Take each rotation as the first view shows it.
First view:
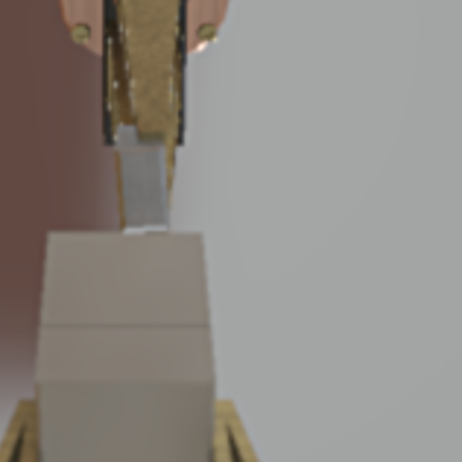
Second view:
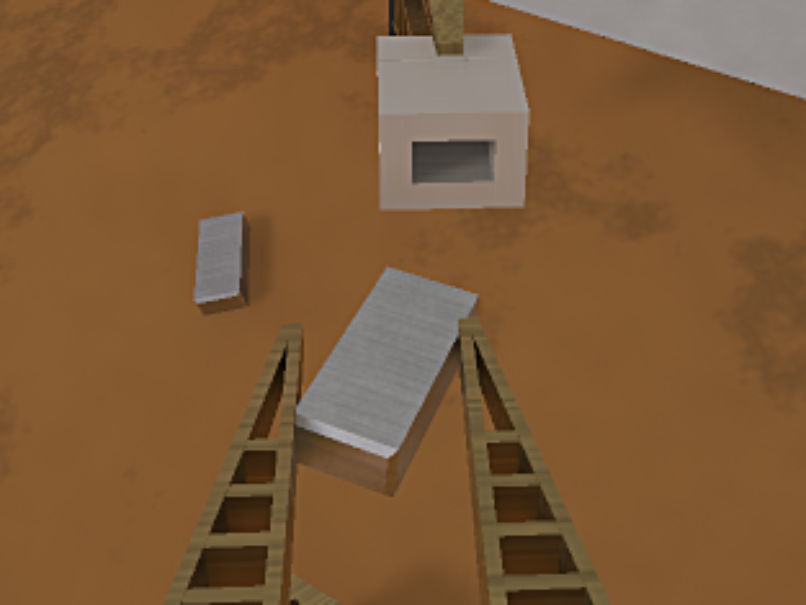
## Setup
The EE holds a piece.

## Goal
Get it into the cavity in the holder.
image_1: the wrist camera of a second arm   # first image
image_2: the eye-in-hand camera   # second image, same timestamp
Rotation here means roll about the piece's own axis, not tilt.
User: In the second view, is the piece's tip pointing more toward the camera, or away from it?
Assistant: away
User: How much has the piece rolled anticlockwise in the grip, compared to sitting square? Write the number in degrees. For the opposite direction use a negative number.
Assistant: 4
